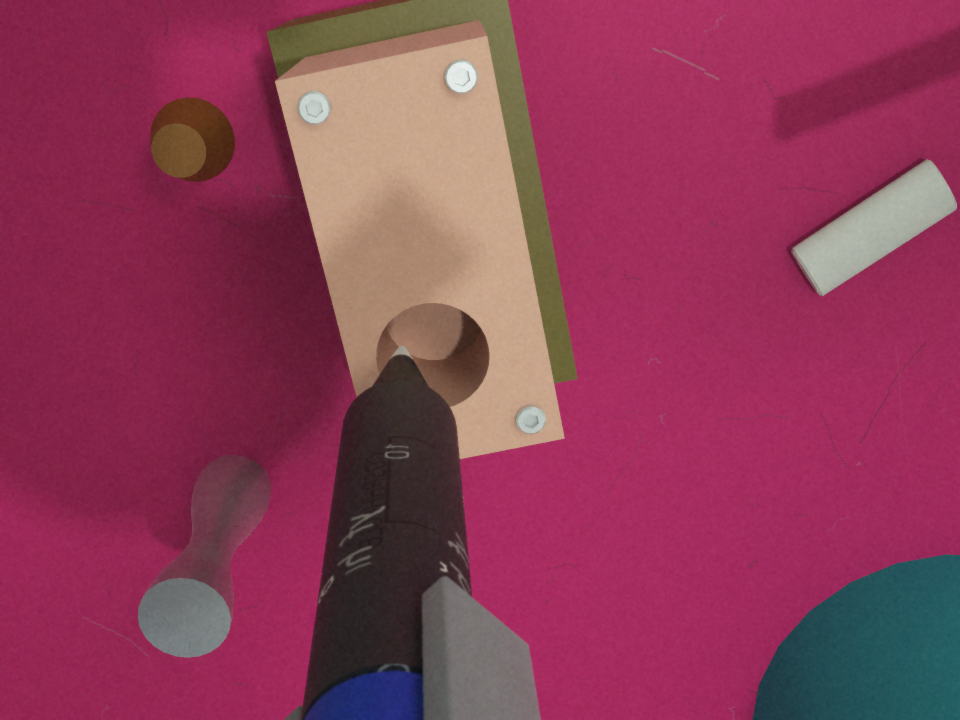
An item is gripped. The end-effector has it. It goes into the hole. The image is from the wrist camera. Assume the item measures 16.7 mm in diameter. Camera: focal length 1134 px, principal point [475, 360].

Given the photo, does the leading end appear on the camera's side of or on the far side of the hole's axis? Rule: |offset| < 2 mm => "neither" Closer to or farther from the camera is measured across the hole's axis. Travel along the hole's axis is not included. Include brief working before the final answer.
Leading end at [401, 350], hole at [432, 357]
Gap along the axis ≈ 8.1 mm
Pushed straight in, it lands at [403, 335]
Its miss has a component of 19.7 px towards the camera
Scale that way ≈ 5.21 px/mm
Offset = 19.7 / 5.21 = 3.8 mm
So: Camera's side

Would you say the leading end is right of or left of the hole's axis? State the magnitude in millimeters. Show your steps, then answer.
Leading end at [401, 350], hole at [432, 357]
Gap along the axis ≈ 8.1 mm
Pushed straight in, it lands at [403, 335]
Its miss has a component of 30.9 px left
Scale that way ≈ 5.53 px/mm
Offset = 30.9 / 5.53 = 5.6 mm
So: Left, 5.6 mm

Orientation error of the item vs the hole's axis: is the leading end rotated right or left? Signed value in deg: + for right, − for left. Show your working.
Leading end at [401, 350]
50 mm back along its center line: [398, 480]
If it were straight, that would be at [388, 476]
The difference has a component of 9.9 px right
At about 7.57 px/mm, that's 9.9 / 7.57 = 1.3 mm
Its back end leans asin(1.3 / 50) = 1° that way, so its leading end points left
So: -1

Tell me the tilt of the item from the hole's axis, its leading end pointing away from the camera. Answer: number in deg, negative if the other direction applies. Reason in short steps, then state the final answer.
If it were straight, the item would be seen about 20° from end-on
It's seen about 20° from end-on
Its back end leans 20 - 20 = 0°
So: 0
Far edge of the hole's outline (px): [429, 409]
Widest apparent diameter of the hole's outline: 113 px
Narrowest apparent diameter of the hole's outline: 106 px
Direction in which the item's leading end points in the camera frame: [-0.05, -0.35, 0.93]
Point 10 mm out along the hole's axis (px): [432, 376]
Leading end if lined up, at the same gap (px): [432, 372]
